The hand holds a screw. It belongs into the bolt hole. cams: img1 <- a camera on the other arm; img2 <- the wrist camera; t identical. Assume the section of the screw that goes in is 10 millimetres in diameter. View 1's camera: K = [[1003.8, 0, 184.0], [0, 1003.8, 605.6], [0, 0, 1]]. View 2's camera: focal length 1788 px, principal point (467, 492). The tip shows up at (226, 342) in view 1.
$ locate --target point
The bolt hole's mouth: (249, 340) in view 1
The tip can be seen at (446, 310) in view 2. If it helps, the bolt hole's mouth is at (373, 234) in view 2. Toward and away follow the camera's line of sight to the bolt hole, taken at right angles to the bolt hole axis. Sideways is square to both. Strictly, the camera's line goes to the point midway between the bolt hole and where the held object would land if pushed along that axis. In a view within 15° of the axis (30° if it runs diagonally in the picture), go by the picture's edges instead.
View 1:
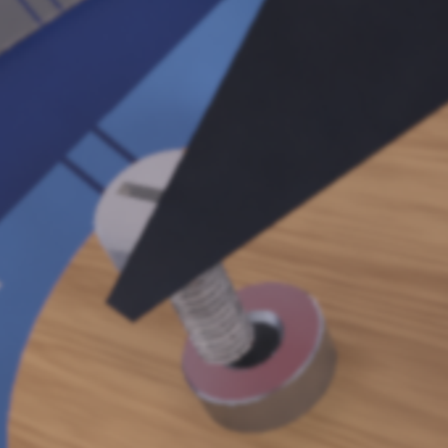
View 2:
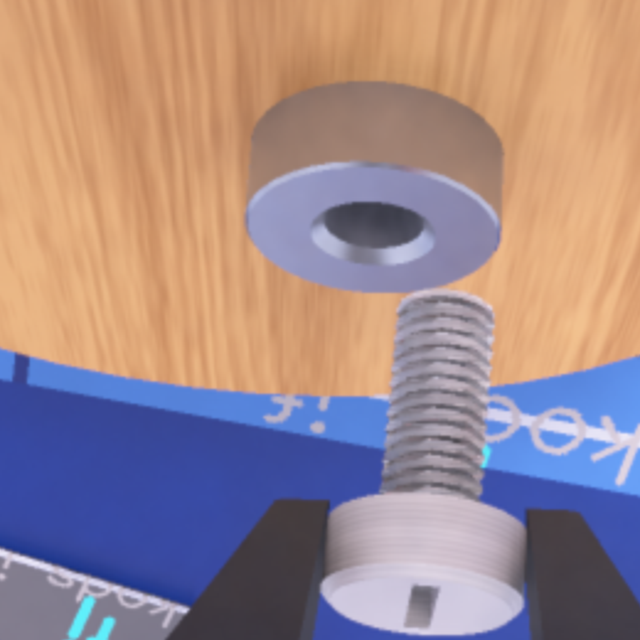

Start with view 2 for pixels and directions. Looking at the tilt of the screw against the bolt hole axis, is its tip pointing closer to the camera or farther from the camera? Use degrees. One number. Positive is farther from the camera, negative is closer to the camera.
0
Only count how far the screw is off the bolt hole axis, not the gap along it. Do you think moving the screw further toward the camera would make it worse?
Yes
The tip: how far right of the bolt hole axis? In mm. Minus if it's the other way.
7.8
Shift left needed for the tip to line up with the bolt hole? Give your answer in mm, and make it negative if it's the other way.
7.8
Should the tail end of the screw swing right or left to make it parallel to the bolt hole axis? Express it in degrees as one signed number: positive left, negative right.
-2
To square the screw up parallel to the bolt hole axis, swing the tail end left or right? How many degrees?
2° right
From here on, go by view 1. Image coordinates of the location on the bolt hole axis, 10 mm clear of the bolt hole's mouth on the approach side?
(229, 302)
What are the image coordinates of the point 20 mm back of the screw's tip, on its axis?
(181, 253)
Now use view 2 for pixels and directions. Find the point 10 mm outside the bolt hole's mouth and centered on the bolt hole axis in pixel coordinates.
(368, 320)
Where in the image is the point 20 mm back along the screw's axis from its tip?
(430, 496)
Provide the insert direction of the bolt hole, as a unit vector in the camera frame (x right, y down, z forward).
[0.03, -0.93, 0.37]
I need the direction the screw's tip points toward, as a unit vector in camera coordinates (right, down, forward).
[0.07, -0.93, 0.37]
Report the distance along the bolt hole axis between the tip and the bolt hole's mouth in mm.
10.8 mm
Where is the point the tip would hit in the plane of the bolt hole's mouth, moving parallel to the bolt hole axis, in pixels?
(450, 215)
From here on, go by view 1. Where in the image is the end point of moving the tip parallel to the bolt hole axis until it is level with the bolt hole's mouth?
(248, 381)
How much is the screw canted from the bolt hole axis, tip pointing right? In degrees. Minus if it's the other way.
-2
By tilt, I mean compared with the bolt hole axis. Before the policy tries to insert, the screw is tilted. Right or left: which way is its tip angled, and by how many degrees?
Left, 2 degrees
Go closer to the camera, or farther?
Farther.
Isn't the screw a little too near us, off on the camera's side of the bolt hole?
Yes
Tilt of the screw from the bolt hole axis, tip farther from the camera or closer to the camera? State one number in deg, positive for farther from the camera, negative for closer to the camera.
-2
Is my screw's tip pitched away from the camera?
No.
